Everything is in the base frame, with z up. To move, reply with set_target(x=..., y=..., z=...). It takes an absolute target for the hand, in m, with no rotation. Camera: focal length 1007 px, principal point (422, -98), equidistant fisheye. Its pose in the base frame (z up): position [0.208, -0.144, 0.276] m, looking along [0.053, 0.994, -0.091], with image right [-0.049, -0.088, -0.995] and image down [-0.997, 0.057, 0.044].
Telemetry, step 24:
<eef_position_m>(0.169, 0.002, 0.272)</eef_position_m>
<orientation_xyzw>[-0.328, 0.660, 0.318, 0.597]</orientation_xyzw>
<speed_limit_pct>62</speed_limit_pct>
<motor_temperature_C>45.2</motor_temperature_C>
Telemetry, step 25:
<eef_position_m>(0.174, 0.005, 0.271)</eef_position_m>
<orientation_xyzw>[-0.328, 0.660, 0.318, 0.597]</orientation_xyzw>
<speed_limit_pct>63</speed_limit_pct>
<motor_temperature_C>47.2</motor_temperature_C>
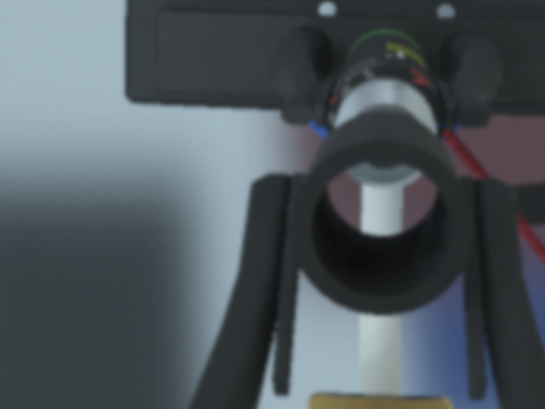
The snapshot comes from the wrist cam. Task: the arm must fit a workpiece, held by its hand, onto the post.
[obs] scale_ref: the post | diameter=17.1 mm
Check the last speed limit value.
63%
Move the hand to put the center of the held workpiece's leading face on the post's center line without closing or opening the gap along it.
set_target(x=0.180, y=0.005, z=0.270)
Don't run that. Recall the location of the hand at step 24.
(0.169, 0.002, 0.272)
